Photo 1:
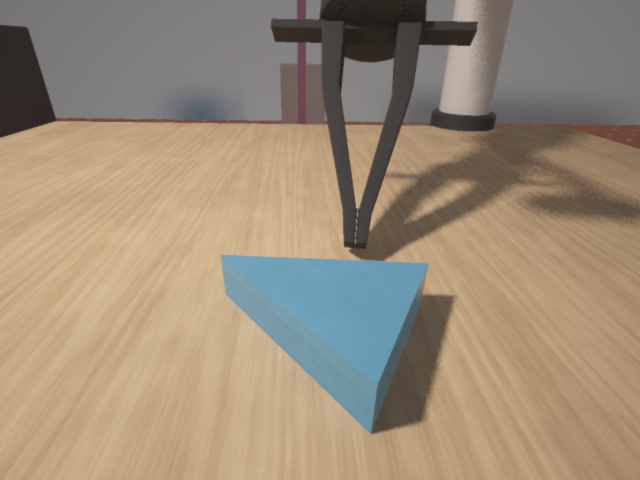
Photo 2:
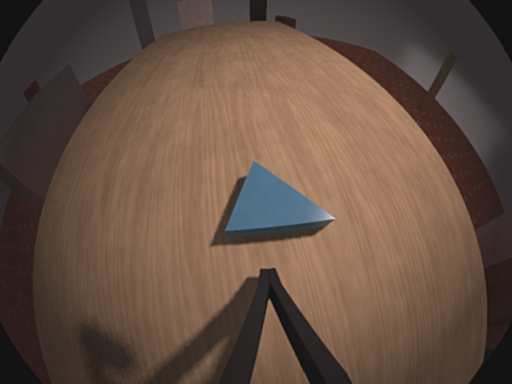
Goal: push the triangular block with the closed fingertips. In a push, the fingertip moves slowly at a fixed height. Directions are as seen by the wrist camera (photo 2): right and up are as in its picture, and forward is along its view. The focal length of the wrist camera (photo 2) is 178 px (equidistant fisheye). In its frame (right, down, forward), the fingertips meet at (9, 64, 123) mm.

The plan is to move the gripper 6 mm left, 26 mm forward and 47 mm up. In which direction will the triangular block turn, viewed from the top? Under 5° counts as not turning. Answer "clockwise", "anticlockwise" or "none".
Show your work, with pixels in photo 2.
The push goes from (267, 276) to (258, 211).
In photo 2, it goes mostly up.
The center of mass is at (271, 206).
The push's line passes left of the center of mass.
Pushing up, left of the center of mass, turns it clockwise.
Answer: clockwise
